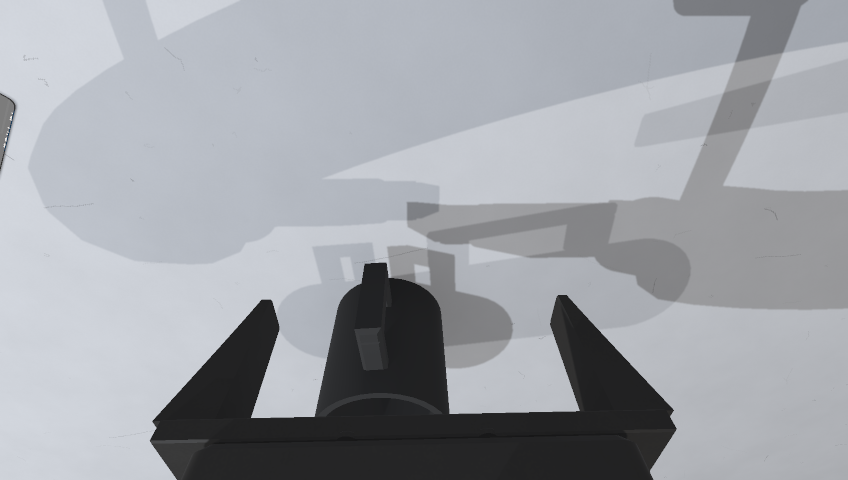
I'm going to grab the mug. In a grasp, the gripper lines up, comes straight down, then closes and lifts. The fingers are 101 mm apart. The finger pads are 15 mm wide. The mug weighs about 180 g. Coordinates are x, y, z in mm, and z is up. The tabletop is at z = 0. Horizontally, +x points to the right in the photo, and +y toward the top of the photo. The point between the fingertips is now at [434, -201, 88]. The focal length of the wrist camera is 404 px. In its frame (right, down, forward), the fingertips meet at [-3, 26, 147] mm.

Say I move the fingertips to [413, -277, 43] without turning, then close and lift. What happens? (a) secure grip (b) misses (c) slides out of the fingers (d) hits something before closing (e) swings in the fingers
a

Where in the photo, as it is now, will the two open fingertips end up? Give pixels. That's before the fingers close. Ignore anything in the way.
[287, 355] and [468, 351]

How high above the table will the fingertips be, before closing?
43 mm

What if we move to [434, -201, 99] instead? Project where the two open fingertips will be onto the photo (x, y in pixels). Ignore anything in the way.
[266, 338] and [563, 333]

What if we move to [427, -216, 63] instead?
[281, 297] and [513, 293]

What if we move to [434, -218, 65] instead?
[298, 303] and [531, 299]

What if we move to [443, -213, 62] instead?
[319, 291] and [552, 288]
